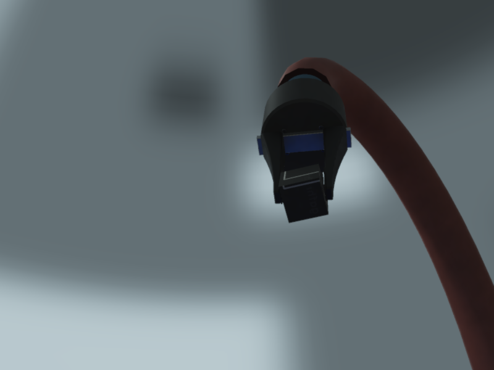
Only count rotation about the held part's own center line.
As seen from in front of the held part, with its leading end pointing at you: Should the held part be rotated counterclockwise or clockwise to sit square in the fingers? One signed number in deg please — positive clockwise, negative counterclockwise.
9
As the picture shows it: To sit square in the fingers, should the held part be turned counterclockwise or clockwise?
clockwise
